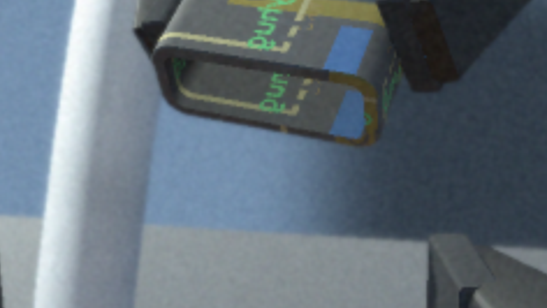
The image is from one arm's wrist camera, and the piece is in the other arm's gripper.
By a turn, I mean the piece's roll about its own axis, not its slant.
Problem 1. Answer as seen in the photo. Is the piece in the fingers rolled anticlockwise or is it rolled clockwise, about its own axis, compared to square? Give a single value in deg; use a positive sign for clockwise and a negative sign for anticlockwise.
16
